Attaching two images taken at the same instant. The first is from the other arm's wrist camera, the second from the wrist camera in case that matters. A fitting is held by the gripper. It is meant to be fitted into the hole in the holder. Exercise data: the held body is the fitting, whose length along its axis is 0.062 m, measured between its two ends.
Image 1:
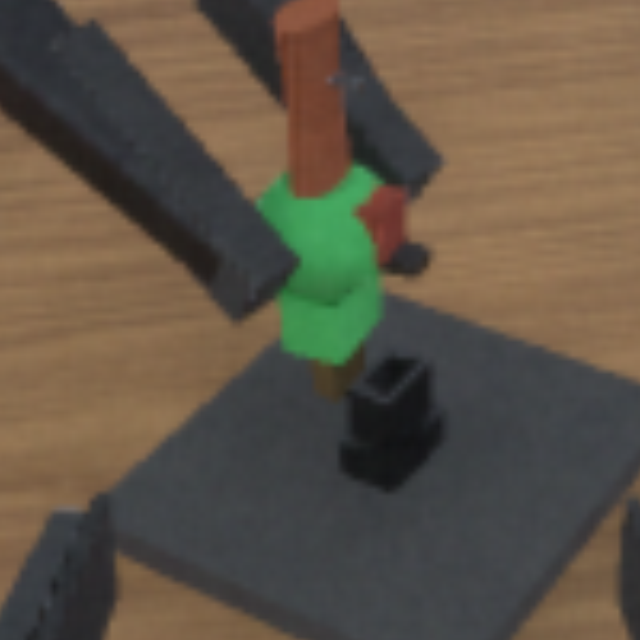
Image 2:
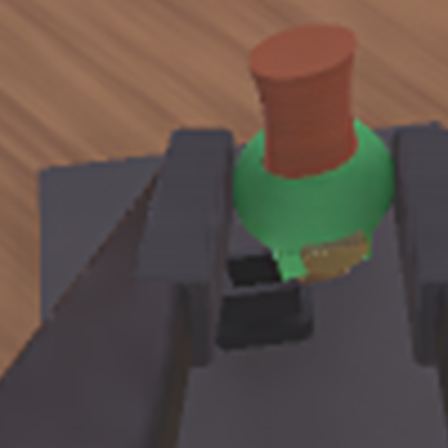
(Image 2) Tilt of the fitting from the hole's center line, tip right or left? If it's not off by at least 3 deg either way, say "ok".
ok

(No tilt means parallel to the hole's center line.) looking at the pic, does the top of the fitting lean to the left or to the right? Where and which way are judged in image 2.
left

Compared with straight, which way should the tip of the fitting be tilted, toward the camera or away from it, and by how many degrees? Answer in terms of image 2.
Toward the camera, 2°

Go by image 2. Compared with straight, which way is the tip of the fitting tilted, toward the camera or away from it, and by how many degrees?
Away from the camera, 2°

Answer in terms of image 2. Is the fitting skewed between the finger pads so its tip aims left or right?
right

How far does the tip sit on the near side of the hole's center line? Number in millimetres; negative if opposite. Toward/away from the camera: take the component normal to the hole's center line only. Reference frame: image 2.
2.4

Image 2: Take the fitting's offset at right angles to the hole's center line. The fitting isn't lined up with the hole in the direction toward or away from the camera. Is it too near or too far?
Too near

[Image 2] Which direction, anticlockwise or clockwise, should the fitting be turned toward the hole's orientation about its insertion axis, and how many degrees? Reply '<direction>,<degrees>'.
clockwise,8

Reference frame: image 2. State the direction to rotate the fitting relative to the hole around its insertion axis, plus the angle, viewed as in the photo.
clockwise, 8°
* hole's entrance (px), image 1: x=389, y=373
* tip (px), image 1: x=337, y=383
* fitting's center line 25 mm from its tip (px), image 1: x=326, y=249
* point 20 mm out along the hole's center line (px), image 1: x=384, y=273
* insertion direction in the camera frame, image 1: [0.02, 0.70, 0.72]
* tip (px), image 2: x=320, y=267
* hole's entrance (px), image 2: x=256, y=270
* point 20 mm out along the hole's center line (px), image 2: x=249, y=211
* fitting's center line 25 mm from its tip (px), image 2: x=314, y=194
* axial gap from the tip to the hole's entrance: 3.9 mm
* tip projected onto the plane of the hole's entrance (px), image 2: x=320, y=278
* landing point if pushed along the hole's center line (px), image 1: x=339, y=402
